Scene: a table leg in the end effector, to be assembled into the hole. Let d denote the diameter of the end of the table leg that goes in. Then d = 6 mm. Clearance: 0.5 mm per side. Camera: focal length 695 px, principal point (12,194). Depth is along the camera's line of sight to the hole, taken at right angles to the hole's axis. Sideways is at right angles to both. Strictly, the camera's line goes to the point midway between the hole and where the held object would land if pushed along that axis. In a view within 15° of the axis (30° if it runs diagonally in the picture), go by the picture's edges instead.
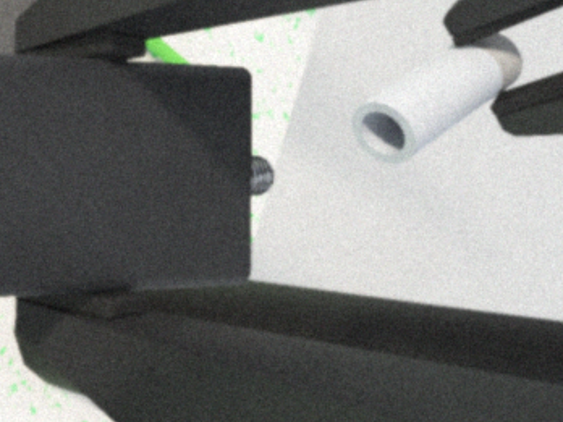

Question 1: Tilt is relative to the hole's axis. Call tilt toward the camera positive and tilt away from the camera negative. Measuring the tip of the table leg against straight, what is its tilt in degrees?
-26°
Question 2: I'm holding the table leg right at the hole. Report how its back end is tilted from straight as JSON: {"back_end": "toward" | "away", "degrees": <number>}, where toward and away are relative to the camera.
{"back_end": "toward", "degrees": 26}
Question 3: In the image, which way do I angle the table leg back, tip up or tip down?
Tip up
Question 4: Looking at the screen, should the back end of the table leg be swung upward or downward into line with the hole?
downward
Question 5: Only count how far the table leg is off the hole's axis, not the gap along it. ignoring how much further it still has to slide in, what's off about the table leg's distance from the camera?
it's too far
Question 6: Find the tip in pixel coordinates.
(257,175)
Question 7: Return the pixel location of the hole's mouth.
(382,133)
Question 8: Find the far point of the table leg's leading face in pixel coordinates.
(241,183)
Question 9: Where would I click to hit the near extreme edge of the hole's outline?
(398,123)
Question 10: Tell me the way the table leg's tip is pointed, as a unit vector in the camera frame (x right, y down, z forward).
[0.82, -0.02, 0.57]
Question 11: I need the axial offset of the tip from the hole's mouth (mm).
19 mm
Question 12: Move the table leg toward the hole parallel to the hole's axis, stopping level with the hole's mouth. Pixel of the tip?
(349,114)
